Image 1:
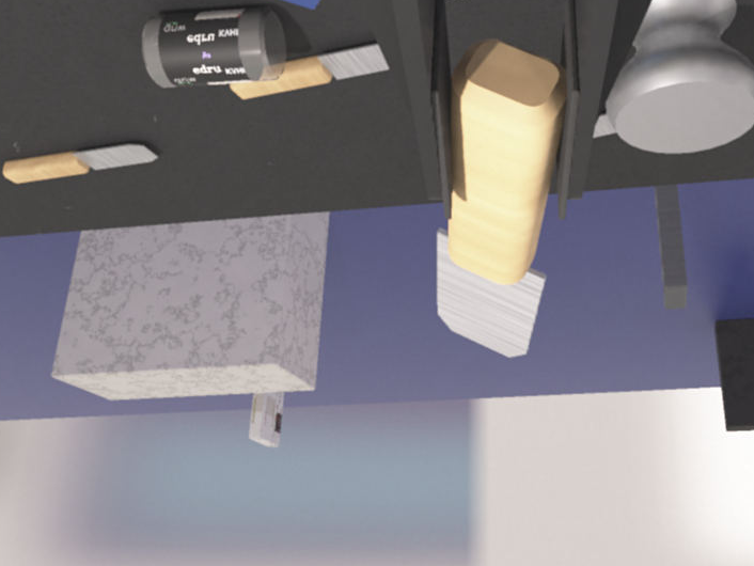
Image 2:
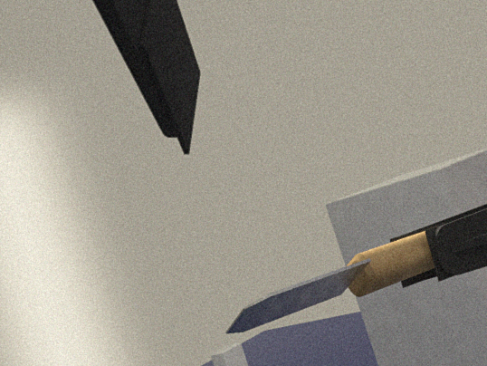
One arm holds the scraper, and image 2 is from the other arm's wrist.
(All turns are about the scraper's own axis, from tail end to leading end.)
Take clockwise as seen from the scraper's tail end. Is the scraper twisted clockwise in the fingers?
yes
